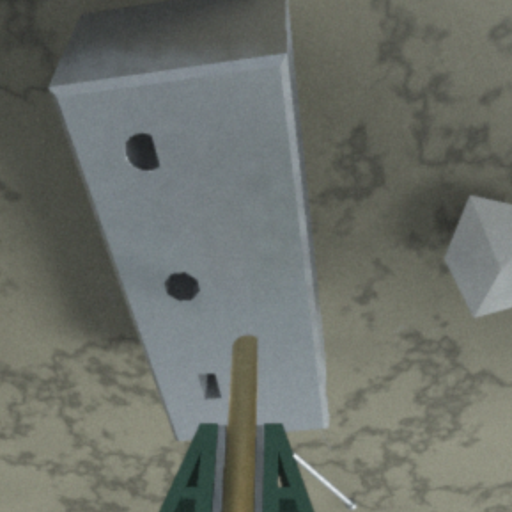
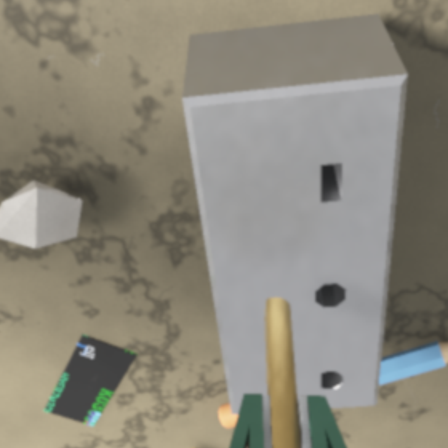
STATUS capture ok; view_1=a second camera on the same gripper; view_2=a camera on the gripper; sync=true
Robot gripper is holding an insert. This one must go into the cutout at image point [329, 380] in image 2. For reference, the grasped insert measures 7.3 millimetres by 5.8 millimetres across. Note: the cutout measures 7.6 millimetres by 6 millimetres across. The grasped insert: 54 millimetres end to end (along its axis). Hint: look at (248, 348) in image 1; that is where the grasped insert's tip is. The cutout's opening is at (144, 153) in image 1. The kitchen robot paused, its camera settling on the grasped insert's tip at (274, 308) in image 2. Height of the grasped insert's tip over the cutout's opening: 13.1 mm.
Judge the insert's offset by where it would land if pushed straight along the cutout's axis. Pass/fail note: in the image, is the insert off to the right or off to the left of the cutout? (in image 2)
Off to the left
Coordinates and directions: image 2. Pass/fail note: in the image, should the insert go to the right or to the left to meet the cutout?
To the right
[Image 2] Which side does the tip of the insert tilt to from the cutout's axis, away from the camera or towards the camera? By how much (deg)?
4 deg towards
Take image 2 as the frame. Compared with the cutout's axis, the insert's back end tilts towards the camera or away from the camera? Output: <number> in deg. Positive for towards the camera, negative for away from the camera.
-4
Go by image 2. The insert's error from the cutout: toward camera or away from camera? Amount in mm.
Toward camera, 41.0 mm.
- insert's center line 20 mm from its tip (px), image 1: (246, 409)
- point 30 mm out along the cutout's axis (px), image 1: (123, 244)
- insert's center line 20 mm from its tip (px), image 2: (278, 377)
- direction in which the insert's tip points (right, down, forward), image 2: [0.01, -0.76, 0.65]
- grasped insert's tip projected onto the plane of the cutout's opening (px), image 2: (271, 273)
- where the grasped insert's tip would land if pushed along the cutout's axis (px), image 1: (250, 310)
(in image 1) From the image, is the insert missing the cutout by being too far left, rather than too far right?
No
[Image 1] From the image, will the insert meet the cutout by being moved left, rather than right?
Yes
